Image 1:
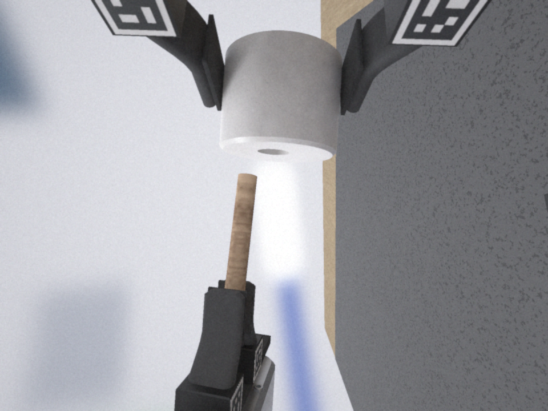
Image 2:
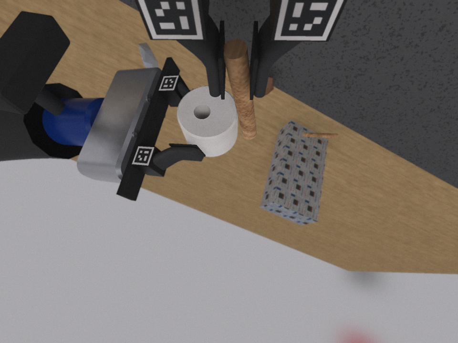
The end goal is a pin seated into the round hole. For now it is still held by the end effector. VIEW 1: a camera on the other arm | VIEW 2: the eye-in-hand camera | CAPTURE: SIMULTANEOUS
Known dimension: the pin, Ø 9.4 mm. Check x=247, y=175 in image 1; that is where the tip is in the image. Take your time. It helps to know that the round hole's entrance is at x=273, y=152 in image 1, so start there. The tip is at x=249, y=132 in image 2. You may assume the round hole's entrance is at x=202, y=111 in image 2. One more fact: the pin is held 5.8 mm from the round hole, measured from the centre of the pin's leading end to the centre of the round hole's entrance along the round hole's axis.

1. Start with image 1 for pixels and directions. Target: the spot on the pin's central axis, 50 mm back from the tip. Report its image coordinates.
x=235, y=281
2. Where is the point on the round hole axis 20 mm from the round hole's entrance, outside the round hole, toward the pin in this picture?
x=269, y=207
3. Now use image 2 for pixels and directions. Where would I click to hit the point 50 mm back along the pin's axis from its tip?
x=240, y=83
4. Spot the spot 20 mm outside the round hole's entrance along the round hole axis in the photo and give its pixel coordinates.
x=198, y=94
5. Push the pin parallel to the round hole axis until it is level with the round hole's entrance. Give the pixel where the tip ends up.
x=248, y=136
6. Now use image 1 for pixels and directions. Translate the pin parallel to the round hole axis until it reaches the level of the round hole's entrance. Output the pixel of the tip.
x=248, y=163
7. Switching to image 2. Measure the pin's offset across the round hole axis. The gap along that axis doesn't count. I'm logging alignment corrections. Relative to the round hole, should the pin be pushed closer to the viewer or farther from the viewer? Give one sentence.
It should be pushed farther from the viewer.
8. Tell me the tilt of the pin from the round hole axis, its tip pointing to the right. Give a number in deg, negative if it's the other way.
8
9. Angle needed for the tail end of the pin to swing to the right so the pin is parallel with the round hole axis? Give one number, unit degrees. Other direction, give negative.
8
